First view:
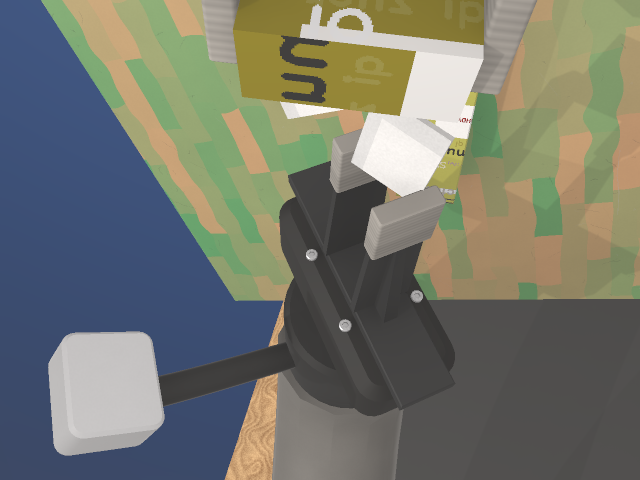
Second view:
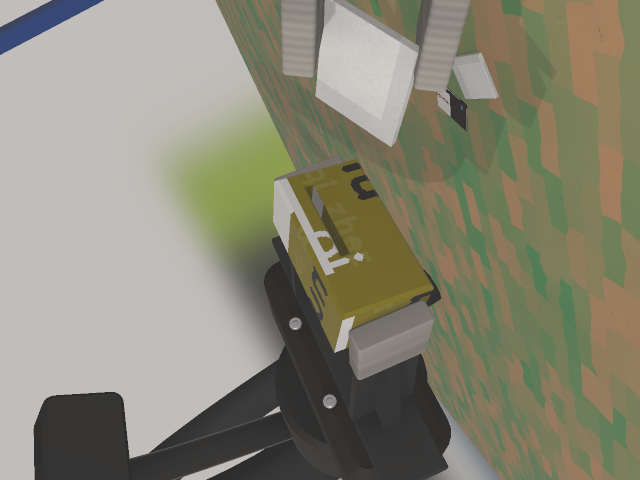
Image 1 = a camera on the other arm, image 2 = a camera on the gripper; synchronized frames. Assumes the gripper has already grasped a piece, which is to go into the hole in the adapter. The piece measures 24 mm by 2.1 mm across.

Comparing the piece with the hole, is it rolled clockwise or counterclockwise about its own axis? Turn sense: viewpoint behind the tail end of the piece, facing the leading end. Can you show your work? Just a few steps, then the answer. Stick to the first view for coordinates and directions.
Across its leading end, its midline runs from (377, 90) to (453, 139)
Matched to the hole, that would run from (370, 105) to (458, 123)
So it's rolled about 29° counterclockwise
Answer: Counterclockwise

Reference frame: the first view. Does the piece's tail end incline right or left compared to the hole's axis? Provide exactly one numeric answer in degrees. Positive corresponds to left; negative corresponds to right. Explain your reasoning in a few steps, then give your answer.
Leading end at (415, 114)
30 mm back along its center line: (385, 178)
If it were straight, that would be at (397, 173)
The difference has a component of 11.0 px left
At about 3.25 px/mm, that's 11.0 / 3.25 = 3.4 mm
Its tail end leans asin(3.4 / 30) = 7° that way, so its leading end points right
Answer: 7

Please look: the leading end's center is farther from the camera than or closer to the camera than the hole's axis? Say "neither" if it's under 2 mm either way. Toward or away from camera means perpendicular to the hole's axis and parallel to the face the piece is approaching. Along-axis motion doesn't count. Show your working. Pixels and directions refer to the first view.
The first view: leading end at (415, 114), hole at (378, 84)
The second view: leading end at (354, 119), hole at (326, 217)
Let g be the gap along the axis, d the offset away from the first view's camera, and s the offset to the right in the first view
s ≈ 10.2 mm
In the first view it looks 5.9 mm out along the axis: 0.65 g - 0.76 d + 0.04 s = 5.9
In the second view it looks 25.8 mm out along the axis: 0.6 g + 0.49 d + 0.63 s = 25.8
Solving: g = 22.5 mm, d = 12.0 mm
Answer: Farther

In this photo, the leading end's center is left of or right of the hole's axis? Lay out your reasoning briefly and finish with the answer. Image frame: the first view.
Leading end at (415, 114), hole at (378, 84)
Gap along the axis ≈ 22.5 mm
Pushed straight in, it lands at (432, 54)
Its miss has a component of 45.4 px right
Scale that way ≈ 4.45 px/mm
Offset = 45.4 / 4.45 = 10.2 mm
Answer: Right

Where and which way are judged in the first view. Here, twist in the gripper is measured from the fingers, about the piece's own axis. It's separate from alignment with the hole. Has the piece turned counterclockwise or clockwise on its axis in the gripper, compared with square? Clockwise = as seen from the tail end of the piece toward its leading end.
Clockwise
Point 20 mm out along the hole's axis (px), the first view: (368, 137)
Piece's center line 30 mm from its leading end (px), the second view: (371, 29)
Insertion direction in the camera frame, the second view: [-0.08, 0.56, 0.82]
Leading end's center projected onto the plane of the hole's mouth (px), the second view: (344, 176)

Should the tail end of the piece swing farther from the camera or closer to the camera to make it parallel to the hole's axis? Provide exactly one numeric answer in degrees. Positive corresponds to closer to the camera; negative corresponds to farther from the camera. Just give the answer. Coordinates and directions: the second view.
-8

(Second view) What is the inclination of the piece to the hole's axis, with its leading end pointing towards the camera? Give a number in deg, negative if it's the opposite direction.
-8
